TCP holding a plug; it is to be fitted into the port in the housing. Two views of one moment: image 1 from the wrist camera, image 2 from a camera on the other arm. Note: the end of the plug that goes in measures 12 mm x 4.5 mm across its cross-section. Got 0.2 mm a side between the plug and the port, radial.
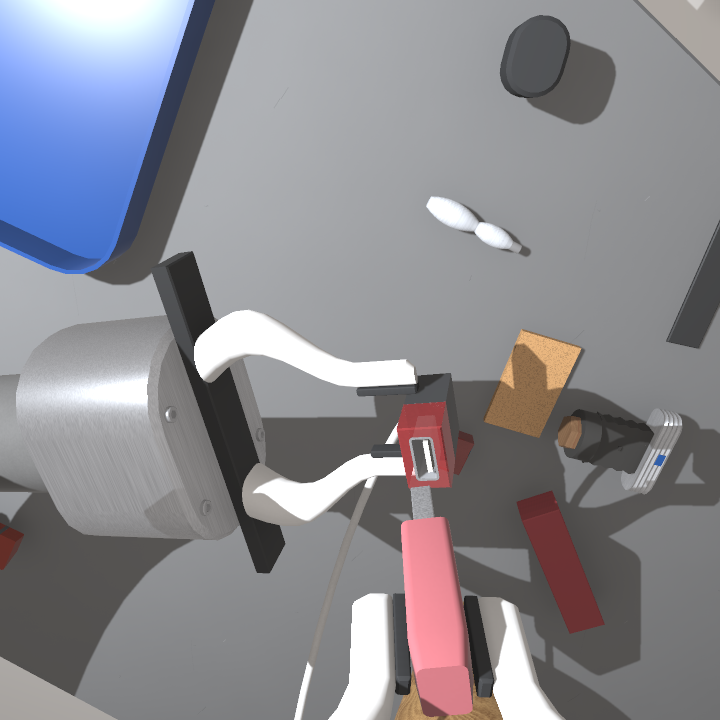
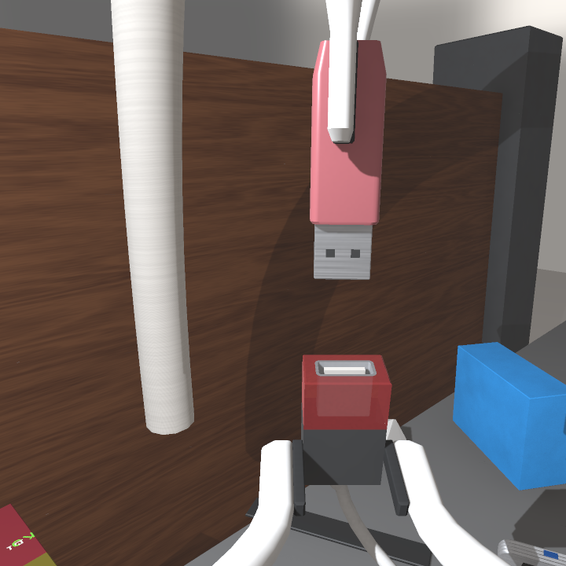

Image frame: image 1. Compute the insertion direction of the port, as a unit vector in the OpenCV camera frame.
[0.21, -0.43, 0.88]

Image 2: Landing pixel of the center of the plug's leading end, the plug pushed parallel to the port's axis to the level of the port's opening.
(336, 361)

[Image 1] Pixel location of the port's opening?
(424, 459)

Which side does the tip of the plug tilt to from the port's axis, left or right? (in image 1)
left

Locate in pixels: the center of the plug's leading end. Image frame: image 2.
(341, 277)

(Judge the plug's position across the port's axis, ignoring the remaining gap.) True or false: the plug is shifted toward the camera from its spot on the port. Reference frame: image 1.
True

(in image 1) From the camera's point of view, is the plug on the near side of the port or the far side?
The near side.

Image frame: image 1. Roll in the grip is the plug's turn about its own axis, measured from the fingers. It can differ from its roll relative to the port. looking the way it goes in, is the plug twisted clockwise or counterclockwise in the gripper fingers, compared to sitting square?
counterclockwise

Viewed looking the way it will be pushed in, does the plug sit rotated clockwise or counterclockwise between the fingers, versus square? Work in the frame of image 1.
counterclockwise

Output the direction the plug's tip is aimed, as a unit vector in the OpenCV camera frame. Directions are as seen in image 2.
[-0.01, 0.97, 0.22]

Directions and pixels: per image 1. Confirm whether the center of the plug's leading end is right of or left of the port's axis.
right

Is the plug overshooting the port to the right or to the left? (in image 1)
right

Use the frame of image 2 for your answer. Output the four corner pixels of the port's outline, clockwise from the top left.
(317, 362), (370, 362), (373, 374), (319, 374)

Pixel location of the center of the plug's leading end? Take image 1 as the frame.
(423, 507)

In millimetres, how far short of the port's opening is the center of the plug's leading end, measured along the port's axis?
22 mm

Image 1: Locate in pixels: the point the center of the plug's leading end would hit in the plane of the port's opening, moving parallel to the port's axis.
(433, 453)

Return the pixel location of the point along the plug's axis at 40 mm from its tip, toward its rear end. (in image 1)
(440, 656)

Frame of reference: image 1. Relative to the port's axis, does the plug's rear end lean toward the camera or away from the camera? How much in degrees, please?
toward, 3°

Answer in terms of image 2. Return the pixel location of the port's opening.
(345, 368)

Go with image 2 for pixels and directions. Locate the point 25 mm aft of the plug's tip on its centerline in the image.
(345, 159)

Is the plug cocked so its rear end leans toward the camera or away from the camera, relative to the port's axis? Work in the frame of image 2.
away

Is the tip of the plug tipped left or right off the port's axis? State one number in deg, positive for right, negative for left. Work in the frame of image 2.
1
